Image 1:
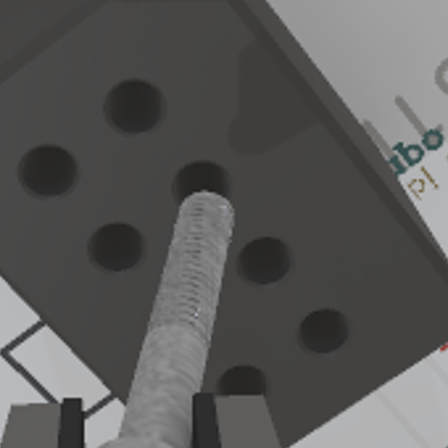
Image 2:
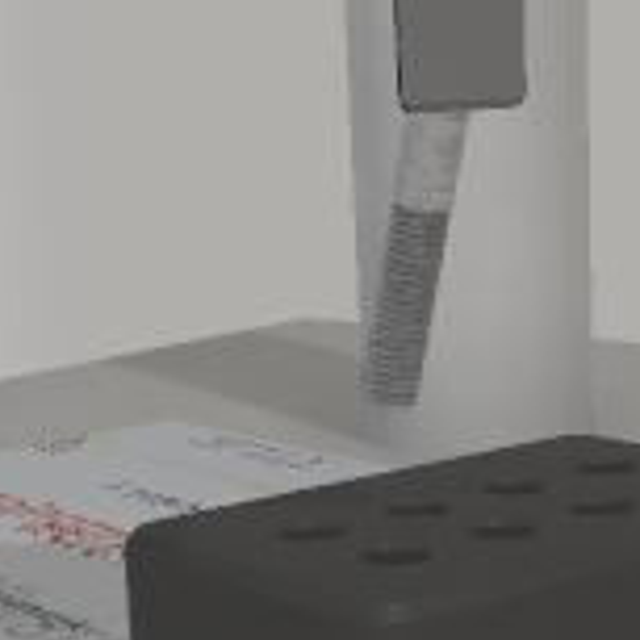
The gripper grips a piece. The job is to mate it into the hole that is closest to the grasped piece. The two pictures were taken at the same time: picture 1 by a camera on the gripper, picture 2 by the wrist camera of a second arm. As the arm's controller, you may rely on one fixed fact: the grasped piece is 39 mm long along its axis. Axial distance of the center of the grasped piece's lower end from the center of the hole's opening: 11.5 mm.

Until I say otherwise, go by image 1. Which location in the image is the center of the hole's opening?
(202, 188)
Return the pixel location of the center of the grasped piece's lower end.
(207, 212)
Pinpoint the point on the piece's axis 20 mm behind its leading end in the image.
(176, 346)
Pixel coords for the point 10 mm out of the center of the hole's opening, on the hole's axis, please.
(209, 226)
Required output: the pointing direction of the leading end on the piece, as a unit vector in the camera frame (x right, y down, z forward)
[0.16, -0.49, 0.86]
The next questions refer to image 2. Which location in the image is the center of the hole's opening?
(416, 508)
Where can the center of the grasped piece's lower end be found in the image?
(388, 397)
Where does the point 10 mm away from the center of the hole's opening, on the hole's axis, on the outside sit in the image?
(413, 410)
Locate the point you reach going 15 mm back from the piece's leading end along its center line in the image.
(412, 254)
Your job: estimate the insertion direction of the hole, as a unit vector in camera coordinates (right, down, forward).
[0.06, 0.97, 0.24]
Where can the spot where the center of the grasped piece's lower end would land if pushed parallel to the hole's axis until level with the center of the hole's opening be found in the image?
(392, 510)
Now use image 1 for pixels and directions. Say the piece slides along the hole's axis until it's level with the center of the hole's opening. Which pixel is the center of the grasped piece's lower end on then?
(199, 169)
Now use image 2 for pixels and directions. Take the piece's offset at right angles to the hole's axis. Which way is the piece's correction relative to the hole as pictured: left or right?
Right
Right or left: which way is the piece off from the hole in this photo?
It's off to the left.
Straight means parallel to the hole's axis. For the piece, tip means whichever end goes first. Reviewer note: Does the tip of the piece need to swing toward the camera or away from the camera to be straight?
The tip needs to swing 12.7° toward the camera.
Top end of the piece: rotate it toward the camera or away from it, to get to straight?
Away
